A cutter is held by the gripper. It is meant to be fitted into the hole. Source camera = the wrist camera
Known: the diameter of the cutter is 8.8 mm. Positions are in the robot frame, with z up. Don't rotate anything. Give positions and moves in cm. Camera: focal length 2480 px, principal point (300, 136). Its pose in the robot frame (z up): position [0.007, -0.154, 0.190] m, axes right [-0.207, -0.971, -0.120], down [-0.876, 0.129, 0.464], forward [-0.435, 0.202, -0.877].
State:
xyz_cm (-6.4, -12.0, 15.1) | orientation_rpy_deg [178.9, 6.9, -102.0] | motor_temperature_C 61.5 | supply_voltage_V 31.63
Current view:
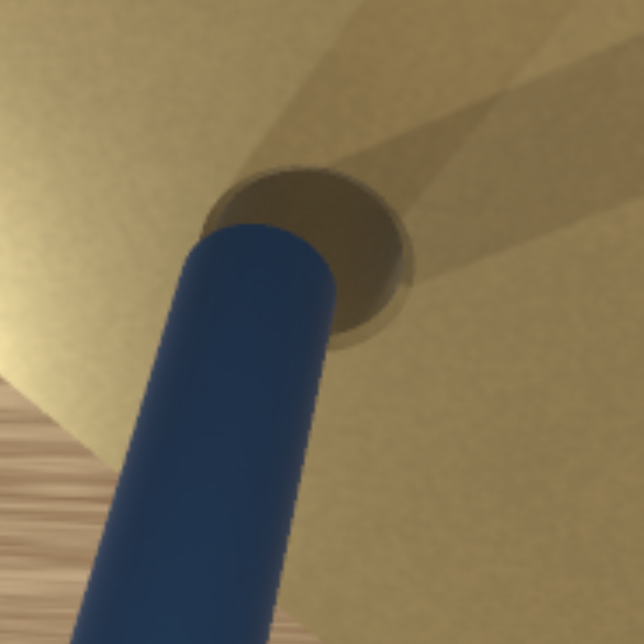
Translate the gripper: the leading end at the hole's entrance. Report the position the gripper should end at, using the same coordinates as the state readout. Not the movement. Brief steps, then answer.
Now at (-6.4, -12.0, 15.1)
Move by (0.0, -0.3, -0.1)
x: -6.4 + 0.0 = -6.4
y: -12.0 - 0.3 = -12.3
z: 15.1 - 0.1 = 15.0
Answer: (-6.4, -12.3, 15.0)

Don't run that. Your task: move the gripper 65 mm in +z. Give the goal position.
(-6.4, -12.0, 21.6)
